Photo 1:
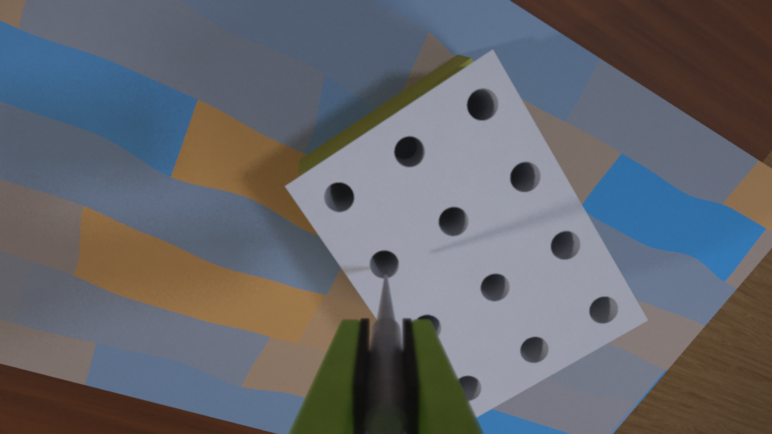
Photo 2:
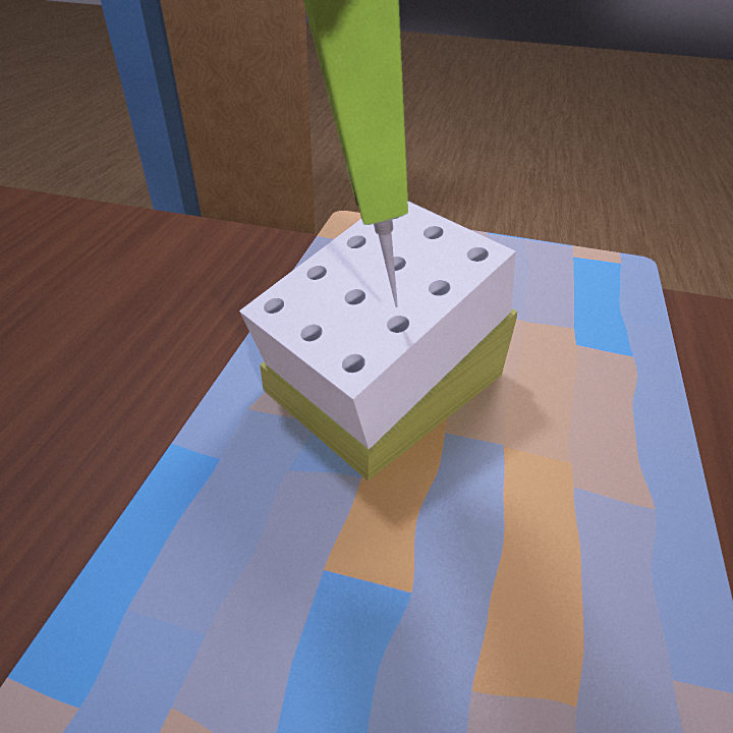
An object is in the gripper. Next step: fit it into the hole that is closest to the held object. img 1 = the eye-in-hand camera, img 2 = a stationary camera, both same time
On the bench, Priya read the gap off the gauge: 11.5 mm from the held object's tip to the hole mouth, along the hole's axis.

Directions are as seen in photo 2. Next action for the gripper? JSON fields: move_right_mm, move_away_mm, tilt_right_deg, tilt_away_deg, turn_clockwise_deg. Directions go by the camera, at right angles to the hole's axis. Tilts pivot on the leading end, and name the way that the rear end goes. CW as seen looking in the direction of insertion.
{"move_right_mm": -0.7, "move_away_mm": -0.7, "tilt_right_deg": 0, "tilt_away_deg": 0, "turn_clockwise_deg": 0}
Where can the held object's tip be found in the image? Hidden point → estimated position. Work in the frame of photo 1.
(386, 276)
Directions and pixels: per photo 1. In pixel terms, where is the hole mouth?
(384, 264)
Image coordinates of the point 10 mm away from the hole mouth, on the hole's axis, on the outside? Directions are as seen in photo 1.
(384, 272)
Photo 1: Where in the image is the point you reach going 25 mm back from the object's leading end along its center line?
(386, 302)
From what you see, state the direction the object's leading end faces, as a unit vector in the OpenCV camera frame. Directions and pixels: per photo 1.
[0.00, -0.19, 0.98]
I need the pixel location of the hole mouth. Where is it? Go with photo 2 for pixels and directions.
(398, 324)
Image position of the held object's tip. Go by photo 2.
(396, 306)
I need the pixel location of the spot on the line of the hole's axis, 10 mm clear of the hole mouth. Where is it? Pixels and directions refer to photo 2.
(395, 310)
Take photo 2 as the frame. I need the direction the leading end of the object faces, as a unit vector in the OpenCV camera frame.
[0.15, 0.60, 0.78]
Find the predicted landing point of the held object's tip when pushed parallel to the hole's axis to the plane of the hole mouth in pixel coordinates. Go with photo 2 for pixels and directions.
(399, 322)
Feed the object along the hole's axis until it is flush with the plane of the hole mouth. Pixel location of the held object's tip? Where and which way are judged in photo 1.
(386, 266)
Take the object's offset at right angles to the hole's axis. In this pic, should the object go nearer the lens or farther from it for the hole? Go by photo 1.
Nearer
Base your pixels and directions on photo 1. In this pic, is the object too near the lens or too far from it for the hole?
Too far
